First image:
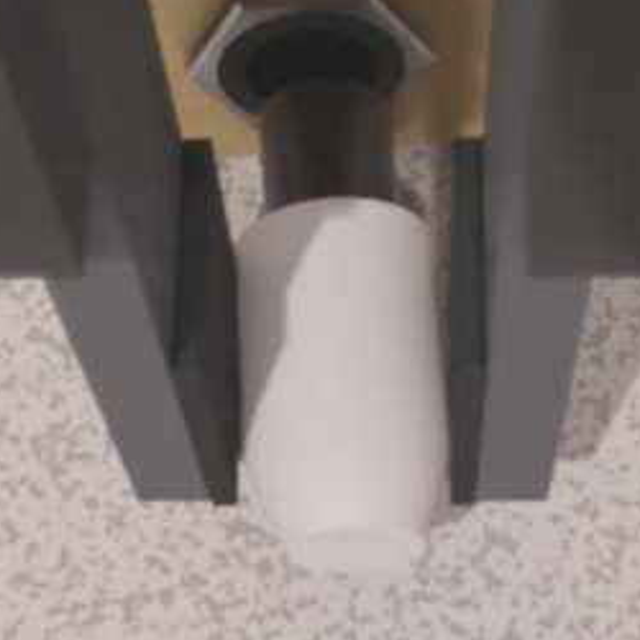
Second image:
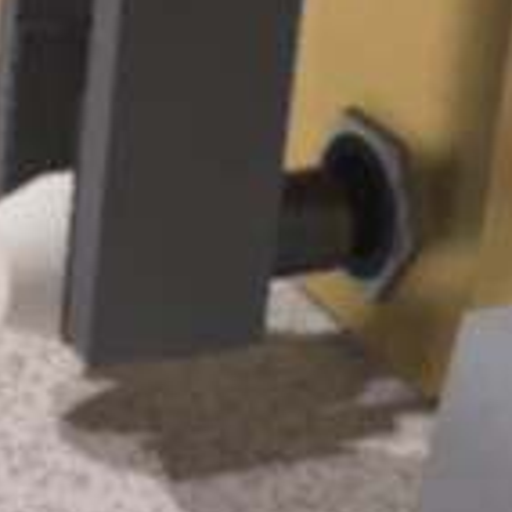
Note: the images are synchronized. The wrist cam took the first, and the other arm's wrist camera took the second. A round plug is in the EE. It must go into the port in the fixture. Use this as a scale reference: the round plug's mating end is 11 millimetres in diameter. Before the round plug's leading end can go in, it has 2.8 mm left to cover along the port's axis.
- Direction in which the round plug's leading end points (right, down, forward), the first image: [-0.08, -0.94, 0.34]
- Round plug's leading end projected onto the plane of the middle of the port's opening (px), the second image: (358, 213)
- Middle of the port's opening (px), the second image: (355, 206)
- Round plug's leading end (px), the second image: (336, 216)
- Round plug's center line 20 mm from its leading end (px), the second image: (167, 242)
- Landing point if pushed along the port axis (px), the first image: (321, 73)
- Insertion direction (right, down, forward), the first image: [-0.08, -0.94, 0.34]

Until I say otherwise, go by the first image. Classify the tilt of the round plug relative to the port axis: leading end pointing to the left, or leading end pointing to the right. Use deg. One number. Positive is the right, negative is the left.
0
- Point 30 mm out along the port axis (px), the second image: (99, 244)
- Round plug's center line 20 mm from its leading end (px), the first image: (339, 318)
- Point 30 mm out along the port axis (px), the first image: (335, 400)
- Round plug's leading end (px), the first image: (323, 101)
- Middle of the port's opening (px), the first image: (311, 71)
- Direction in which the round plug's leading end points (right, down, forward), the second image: [0.87, -0.04, 0.49]
